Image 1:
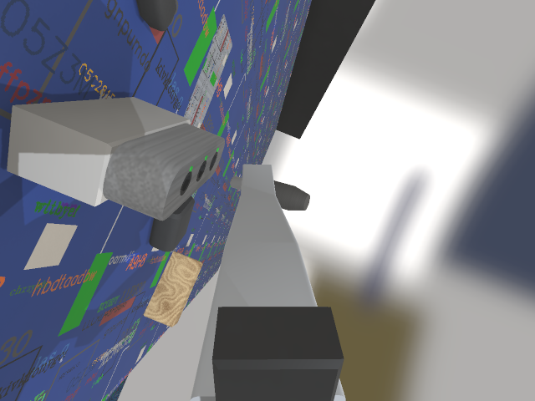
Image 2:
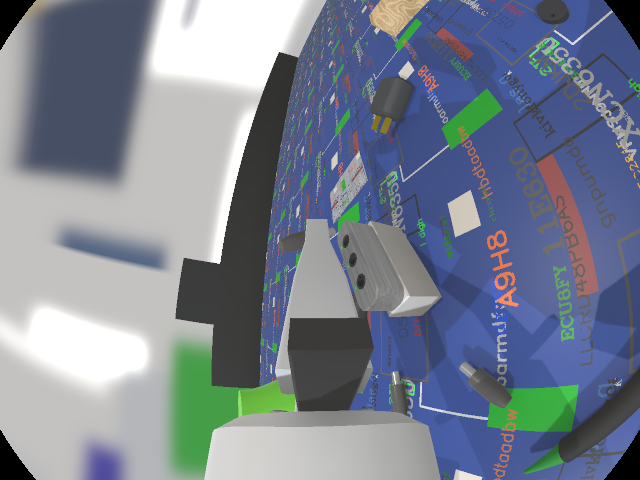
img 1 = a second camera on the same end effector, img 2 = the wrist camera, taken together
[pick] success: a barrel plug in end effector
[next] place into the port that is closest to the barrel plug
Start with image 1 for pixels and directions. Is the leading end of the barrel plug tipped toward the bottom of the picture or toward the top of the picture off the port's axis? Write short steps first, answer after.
Leading end at [232, 181]
30 mm back along its center line: [291, 198]
If it were straight, that would be at [292, 205]
The difference has a component of 6.8 px toward the top of the picture
At about 2.25 px/mm, that's 6.8 / 2.25 = 3.0 mm
Its back end leans asin(3.0 / 30) = 6° that way, so its leading end points toward the bottom of the picture
Final answer: down
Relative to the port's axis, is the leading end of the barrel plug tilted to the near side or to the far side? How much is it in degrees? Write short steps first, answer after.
If it were straight, the barrel plug would be seen about 84° from end-on
It's seen about 61° from end-on
Its back end leans 84 - 61 = 23° to the near side, so its leading end points to the far side
Final answer: far side, 23 deg
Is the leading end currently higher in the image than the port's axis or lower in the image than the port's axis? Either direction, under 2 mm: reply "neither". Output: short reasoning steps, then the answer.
Leading end at [232, 181], port at [213, 161]
Gap along the axis ≈ 11.1 mm
Pushed straight in, it lands at [210, 172]
Its miss has a component of 11.5 px toward the bottom of the picture
Scale that way ≈ 2.18 px/mm
Offset = 11.5 / 2.18 = 5.3 mm
Final answer: lower
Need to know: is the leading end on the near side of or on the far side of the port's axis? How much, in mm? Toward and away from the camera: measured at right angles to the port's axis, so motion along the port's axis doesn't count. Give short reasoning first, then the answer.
Image 1: leading end at [232, 181], port at [213, 161]
Image 2: leading end at [334, 231], port at [345, 241]
Let g be the gap along the axis, d the offset away from image 1's camera, and s the offset downward in image 1
s ≈ 5.3 mm
In image 1 it looks 11.4 mm out along the axis: 0.98 g + 0.18 d = 11.4
In image 2 it looks -5.0 mm across the axis (down is positive): -0.83 d - 0.56 s = -5.0
Solving: g = 11.2 mm, d = 2.4 mm
Final answer: far side, 2.4 mm
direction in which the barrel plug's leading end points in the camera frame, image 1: [-0.88, -0.26, 0.40]
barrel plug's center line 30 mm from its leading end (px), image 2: [291, 242]
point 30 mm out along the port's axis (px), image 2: [304, 233]
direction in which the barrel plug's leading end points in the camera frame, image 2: [0.86, -0.24, 0.45]
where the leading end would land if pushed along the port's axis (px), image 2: [349, 234]
